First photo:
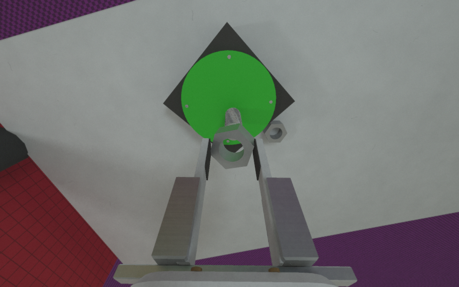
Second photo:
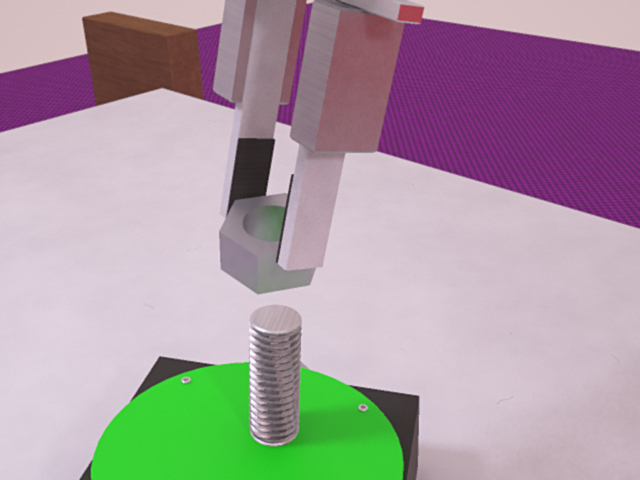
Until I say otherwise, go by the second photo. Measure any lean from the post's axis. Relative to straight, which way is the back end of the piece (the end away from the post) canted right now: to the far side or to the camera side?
Camera side

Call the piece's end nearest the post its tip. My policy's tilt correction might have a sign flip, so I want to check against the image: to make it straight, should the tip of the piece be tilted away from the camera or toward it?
The tip should be tilted toward the camera.

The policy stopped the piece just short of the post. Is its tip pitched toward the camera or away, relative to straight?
Its tip is pitched away from the camera.

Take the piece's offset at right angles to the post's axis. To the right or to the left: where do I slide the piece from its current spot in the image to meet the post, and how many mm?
To the right, 1.8 mm
